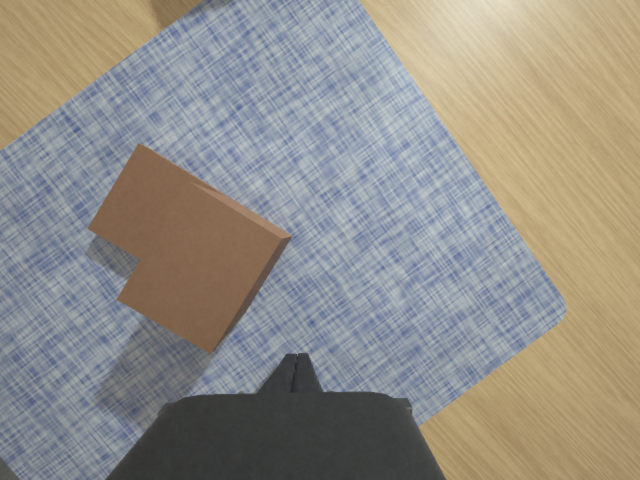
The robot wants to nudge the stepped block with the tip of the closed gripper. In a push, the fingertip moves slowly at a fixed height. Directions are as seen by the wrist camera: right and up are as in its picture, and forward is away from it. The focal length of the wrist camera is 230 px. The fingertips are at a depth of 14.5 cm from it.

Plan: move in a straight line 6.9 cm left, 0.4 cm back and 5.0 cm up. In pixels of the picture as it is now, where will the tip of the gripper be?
(184, 276)

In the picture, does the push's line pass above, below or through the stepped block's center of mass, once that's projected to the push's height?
Below it

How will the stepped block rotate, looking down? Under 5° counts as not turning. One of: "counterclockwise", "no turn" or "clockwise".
clockwise

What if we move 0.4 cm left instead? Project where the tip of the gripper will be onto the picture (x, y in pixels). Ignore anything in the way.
(290, 355)

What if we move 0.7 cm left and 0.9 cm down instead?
(286, 370)

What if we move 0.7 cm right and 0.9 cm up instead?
(309, 341)
